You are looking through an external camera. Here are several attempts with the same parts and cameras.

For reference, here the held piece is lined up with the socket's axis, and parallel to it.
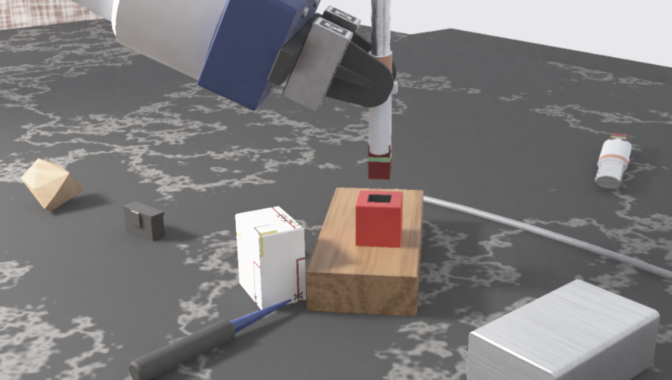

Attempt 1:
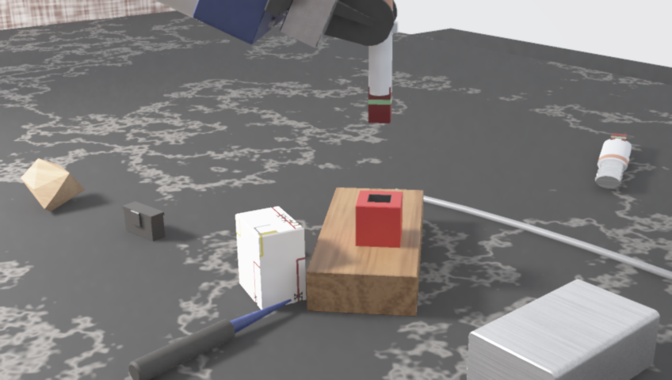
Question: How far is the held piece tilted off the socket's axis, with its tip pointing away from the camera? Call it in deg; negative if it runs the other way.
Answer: -3

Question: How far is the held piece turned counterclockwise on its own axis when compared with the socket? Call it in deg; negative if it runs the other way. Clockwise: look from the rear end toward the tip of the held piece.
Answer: 0

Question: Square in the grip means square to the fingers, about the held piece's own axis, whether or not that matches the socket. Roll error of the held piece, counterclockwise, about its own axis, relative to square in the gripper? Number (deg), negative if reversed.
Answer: 0

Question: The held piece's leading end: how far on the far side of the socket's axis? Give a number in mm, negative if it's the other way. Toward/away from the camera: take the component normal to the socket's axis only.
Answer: -1.4
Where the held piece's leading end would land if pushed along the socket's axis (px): [379, 199]

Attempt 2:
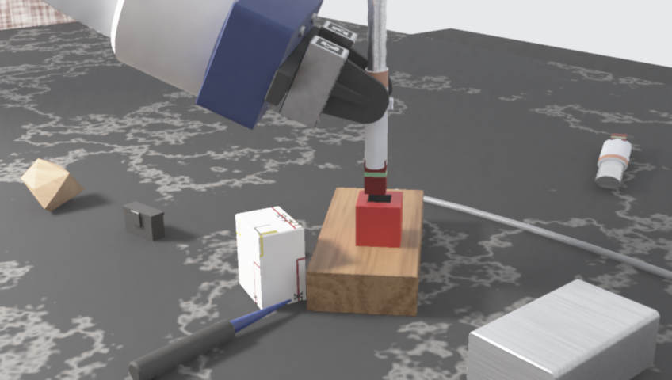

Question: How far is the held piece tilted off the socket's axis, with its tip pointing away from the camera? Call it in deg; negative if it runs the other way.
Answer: -3

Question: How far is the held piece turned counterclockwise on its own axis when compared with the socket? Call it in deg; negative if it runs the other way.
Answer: 0

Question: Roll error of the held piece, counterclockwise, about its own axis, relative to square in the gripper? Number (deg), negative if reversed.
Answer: 0

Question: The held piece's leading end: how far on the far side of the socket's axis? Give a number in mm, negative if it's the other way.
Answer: 0.2
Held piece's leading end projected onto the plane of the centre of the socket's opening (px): [375, 198]
